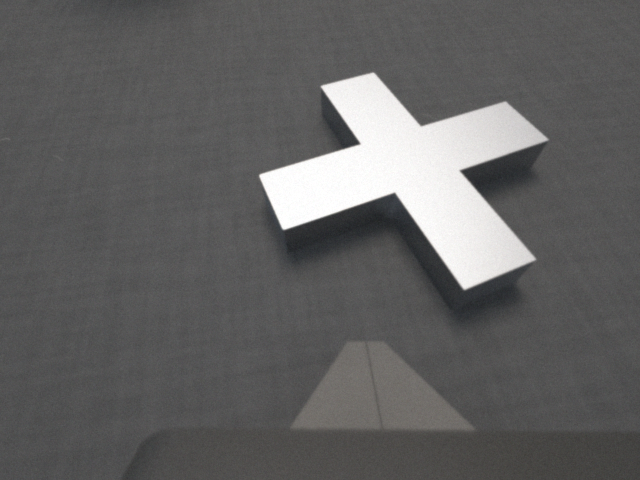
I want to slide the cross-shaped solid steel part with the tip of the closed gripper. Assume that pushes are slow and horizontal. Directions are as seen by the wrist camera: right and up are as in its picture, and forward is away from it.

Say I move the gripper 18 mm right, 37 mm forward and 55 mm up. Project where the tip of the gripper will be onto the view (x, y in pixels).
[403, 171]

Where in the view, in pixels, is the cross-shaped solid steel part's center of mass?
[405, 171]

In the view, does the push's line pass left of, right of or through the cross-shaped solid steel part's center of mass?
Through it

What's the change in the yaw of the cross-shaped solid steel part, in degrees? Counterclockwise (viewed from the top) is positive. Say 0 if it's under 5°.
0
